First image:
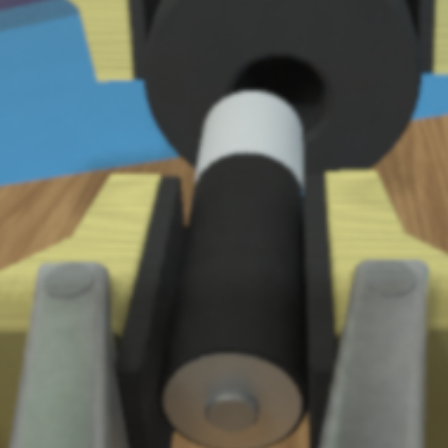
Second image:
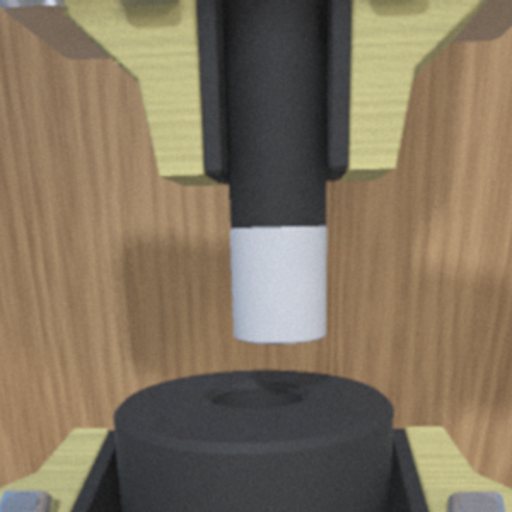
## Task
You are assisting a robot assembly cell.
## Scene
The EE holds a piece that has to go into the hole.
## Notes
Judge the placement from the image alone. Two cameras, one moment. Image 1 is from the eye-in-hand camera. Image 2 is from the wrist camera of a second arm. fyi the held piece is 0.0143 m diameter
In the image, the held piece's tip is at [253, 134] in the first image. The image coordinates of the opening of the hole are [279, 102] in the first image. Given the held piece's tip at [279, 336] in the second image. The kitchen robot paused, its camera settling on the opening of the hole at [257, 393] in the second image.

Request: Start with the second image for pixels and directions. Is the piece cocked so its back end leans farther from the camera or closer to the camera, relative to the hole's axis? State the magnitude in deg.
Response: 0.0°

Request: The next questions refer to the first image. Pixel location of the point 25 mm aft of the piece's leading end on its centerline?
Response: [244, 240]

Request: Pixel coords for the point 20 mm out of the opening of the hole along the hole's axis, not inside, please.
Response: [277, 173]

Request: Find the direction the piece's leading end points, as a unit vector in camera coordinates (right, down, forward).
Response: [0.03, -0.51, 0.86]

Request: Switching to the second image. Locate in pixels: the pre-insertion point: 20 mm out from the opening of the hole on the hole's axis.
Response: [253, 265]

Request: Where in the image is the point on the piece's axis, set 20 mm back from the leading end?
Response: [277, 201]

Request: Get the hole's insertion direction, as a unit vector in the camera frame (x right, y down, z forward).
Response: [0.03, 0.96, 0.28]

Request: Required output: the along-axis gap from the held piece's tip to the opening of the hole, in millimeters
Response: 9

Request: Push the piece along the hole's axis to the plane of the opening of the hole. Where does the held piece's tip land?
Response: [280, 393]

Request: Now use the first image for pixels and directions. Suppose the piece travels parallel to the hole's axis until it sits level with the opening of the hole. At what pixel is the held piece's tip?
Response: [255, 104]
